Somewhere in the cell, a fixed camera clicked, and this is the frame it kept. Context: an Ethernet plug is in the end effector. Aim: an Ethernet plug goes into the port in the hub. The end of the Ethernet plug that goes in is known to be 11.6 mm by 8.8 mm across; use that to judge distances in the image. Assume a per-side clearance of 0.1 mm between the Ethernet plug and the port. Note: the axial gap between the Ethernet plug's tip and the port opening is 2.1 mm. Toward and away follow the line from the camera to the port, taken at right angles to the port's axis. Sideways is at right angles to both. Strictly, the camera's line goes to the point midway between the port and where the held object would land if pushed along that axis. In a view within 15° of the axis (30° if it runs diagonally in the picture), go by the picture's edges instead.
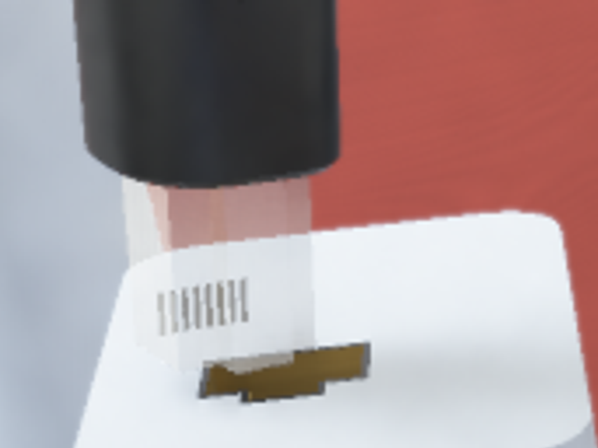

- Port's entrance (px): (285, 369)
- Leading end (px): (226, 347)
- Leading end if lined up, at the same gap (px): (279, 345)
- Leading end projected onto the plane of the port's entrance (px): (232, 372)
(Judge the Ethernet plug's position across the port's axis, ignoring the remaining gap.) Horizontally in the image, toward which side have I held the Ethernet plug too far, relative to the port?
The left.
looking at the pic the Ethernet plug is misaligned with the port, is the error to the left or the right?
to the left
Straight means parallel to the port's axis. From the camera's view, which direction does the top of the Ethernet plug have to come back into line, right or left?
Left
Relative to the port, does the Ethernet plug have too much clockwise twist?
No.
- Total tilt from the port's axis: 10°
